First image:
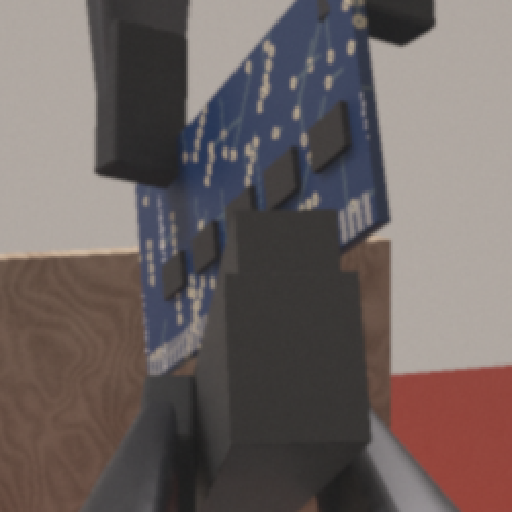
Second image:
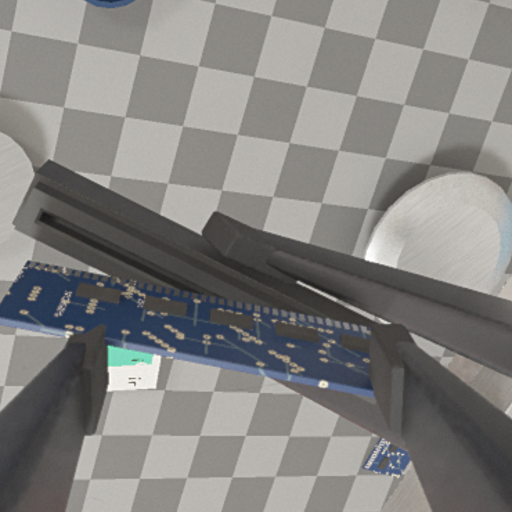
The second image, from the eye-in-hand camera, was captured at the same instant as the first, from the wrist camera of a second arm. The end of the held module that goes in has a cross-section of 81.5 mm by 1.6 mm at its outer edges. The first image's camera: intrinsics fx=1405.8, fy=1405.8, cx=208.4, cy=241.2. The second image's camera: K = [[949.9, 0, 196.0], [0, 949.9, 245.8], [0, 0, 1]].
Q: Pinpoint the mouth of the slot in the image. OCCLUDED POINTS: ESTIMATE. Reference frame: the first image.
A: [245, 321]
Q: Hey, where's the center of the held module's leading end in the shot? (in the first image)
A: [246, 319]
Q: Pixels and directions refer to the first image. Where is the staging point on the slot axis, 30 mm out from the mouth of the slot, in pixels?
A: [235, 109]
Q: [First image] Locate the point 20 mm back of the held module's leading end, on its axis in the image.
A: [233, 176]
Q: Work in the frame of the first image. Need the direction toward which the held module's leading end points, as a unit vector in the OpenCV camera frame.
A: [0.08, 0.95, -0.29]
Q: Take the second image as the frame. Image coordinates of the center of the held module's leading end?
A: [208, 298]
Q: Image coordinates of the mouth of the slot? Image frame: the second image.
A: [208, 299]
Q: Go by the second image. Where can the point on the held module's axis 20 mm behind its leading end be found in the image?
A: [206, 334]
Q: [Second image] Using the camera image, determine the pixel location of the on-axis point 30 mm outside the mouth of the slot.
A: [207, 348]
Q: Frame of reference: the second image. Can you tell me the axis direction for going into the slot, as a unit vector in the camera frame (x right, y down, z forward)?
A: [0.02, -0.26, 0.97]
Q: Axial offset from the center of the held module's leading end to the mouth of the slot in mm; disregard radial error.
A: 0.3 mm
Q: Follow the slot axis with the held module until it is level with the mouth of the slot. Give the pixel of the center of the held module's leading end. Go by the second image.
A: [208, 298]
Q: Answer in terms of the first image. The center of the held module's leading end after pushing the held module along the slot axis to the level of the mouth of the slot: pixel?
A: [246, 321]
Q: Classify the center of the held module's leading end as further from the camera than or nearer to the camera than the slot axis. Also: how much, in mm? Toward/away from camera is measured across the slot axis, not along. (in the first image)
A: 0.1 mm further
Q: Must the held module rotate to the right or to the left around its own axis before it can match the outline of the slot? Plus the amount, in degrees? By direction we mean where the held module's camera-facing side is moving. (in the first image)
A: 16° left
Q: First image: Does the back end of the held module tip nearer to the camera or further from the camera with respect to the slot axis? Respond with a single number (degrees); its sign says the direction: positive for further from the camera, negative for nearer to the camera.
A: -1
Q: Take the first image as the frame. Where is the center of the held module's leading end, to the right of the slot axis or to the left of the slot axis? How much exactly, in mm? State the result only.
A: 0.2 mm right
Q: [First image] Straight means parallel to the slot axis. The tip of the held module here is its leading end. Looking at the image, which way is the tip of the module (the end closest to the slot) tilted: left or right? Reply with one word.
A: right
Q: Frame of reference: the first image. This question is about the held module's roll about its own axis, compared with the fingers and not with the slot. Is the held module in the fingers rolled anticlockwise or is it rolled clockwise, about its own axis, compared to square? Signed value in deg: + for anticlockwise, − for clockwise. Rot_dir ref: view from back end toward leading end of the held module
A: -12
